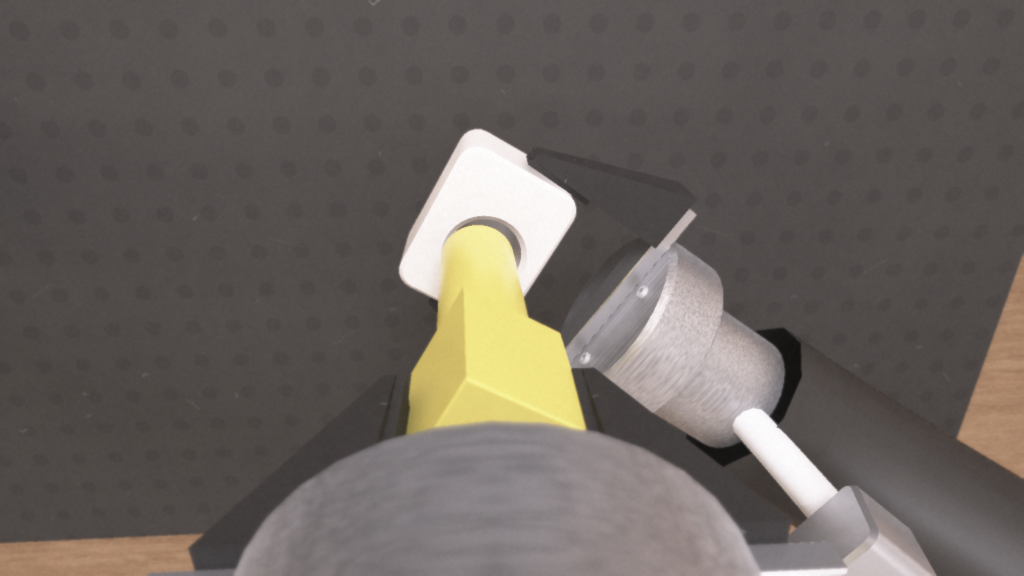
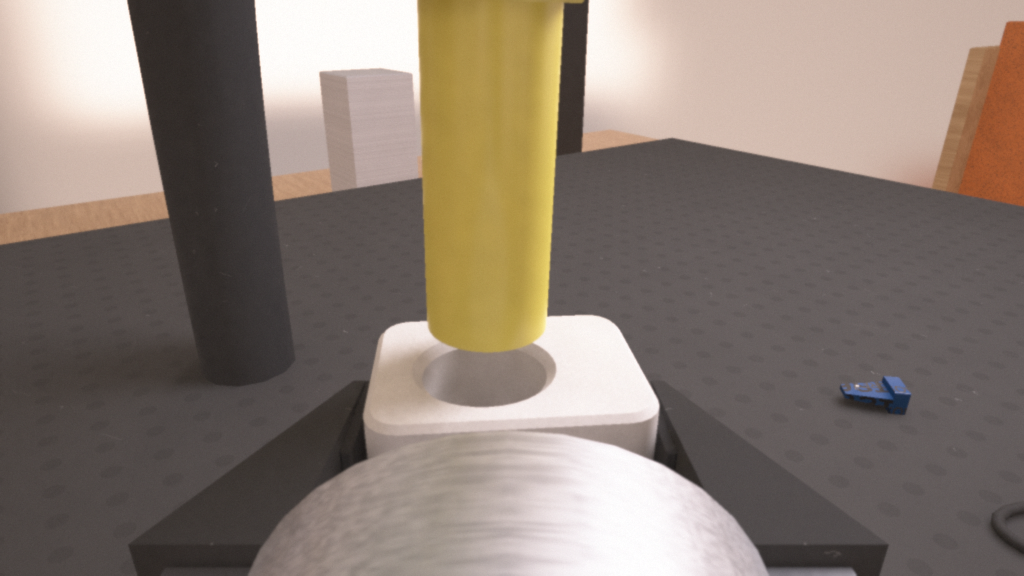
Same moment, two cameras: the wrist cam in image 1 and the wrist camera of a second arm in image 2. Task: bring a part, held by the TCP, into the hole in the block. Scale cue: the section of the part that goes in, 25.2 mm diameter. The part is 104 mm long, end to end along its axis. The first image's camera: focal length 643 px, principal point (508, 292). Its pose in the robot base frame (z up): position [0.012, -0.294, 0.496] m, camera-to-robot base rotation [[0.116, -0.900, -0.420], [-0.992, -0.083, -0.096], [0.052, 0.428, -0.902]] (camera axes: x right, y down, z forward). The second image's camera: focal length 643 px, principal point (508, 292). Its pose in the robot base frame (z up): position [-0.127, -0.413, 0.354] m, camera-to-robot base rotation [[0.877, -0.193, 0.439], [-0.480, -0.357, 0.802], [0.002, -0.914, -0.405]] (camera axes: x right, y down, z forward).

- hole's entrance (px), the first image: (484, 256)
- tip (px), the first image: (477, 260)
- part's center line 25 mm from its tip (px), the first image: (480, 290)
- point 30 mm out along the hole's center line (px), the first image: (485, 292)
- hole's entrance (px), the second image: (484, 366)
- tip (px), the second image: (486, 322)
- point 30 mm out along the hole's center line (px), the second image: (482, 232)
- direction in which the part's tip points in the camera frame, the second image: [-0.02, 0.91, 0.42]
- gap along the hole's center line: 8.9 mm
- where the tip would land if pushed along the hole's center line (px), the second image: (487, 359)
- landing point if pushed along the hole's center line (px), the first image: (477, 250)
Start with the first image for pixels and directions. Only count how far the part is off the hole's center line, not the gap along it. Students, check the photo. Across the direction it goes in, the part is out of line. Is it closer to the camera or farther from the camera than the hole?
Closer
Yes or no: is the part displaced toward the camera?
Yes
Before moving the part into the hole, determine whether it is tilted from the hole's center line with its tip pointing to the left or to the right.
left
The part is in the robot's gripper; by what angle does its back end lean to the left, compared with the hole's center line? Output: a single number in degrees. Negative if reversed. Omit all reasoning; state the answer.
-2
